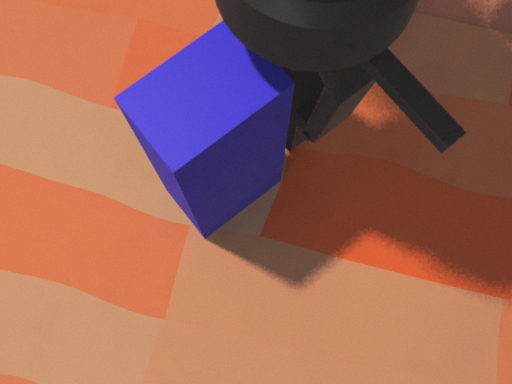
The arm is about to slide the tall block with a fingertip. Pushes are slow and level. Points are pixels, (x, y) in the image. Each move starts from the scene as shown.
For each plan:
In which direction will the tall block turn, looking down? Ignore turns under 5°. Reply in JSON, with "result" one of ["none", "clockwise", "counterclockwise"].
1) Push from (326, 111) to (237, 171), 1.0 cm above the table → {"result": "none"}
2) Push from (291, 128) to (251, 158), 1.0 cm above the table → {"result": "none"}
